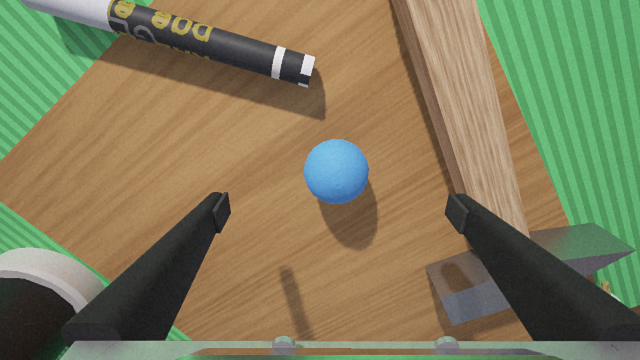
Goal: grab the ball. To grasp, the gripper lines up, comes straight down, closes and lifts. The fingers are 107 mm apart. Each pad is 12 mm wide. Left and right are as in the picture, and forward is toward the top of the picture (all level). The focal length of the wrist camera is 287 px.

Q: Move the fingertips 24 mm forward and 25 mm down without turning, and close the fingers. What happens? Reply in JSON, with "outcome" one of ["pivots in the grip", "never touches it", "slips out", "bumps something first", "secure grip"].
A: {"outcome": "slips out"}

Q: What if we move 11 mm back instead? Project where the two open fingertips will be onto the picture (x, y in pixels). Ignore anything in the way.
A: [232, 221] and [442, 222]

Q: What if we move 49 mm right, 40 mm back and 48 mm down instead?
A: [326, 218] and [477, 219]

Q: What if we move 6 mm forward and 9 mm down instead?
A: [233, 183] and [441, 184]

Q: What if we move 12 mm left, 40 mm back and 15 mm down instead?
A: [226, 247] and [404, 248]
